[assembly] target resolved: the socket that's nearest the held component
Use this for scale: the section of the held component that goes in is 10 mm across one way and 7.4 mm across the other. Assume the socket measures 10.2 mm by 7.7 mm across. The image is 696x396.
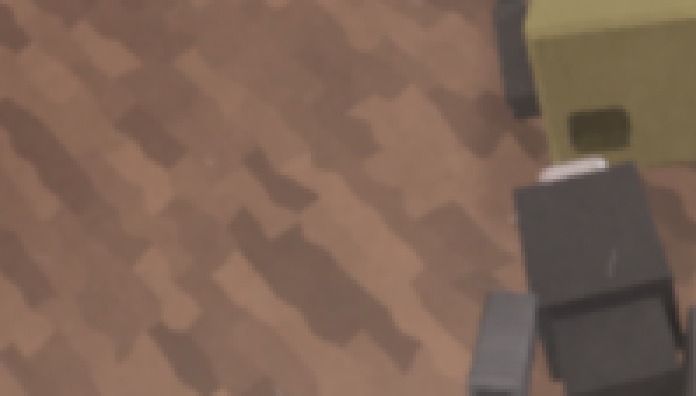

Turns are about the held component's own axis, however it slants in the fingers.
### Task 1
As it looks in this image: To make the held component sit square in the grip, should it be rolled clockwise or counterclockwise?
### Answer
clockwise
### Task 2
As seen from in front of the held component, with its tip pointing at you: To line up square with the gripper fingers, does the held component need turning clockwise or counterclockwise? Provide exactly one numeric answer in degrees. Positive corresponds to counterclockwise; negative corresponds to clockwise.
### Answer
14
